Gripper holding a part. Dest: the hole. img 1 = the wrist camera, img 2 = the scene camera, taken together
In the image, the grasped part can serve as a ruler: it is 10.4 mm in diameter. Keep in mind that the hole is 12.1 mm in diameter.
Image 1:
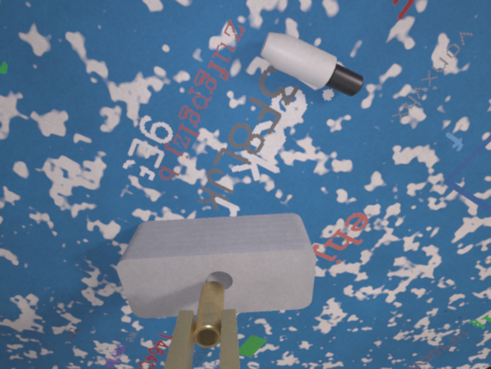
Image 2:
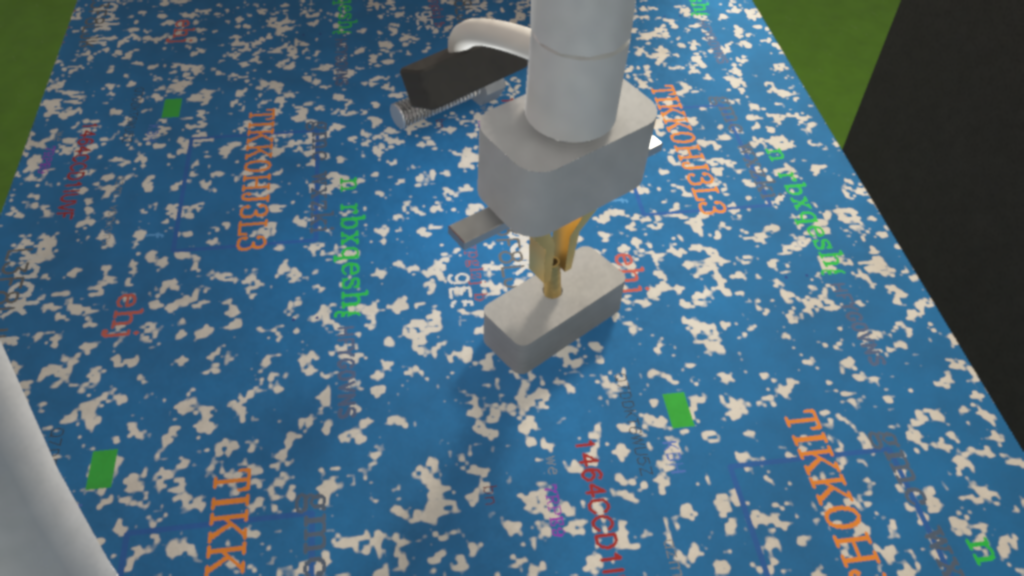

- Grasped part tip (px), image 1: (212,290)
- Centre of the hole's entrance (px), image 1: (219,281)
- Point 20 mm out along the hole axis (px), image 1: (216,323)
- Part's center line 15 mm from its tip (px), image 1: (209,318)
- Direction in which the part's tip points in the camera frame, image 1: [-0.03, -0.32, 0.95]
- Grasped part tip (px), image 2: (552,292)
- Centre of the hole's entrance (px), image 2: (552,290)
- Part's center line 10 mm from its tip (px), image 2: (552,279)
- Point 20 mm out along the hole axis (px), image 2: (554,267)
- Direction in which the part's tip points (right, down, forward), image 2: [0.07, 0.75, 0.66]
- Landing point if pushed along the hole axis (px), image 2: (552,295)
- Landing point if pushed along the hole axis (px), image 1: (213,286)

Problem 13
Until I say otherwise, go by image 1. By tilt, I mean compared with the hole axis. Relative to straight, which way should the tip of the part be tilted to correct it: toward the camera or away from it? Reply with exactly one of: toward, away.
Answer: toward

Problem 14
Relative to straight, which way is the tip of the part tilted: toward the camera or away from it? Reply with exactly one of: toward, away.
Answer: away

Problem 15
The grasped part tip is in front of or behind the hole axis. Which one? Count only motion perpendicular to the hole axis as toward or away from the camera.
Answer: Behind

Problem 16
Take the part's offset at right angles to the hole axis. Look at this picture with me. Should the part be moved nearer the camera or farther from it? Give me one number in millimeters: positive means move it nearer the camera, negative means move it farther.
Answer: +3 mm

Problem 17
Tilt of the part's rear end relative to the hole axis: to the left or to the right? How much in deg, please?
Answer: 1.0° left

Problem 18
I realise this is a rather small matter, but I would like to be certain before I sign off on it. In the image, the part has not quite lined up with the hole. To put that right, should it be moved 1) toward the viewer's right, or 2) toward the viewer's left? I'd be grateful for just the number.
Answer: 1

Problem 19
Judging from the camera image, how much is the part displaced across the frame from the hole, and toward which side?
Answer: 2 mm toward the left

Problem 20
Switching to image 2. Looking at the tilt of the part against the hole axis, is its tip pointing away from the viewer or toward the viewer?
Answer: Toward
